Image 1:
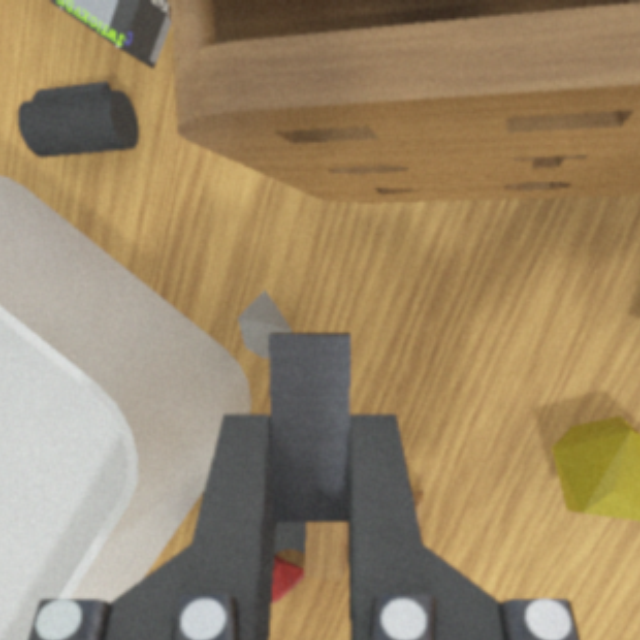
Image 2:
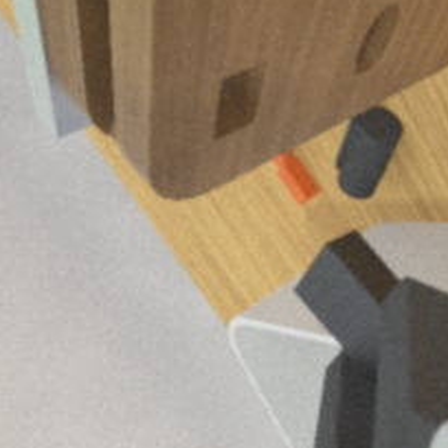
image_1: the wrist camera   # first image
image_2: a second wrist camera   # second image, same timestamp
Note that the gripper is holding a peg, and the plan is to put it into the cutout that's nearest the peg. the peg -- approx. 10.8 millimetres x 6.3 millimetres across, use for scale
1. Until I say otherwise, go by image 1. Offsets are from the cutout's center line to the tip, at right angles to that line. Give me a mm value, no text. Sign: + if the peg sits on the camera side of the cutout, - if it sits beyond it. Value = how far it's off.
6.0

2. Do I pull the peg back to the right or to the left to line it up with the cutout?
right
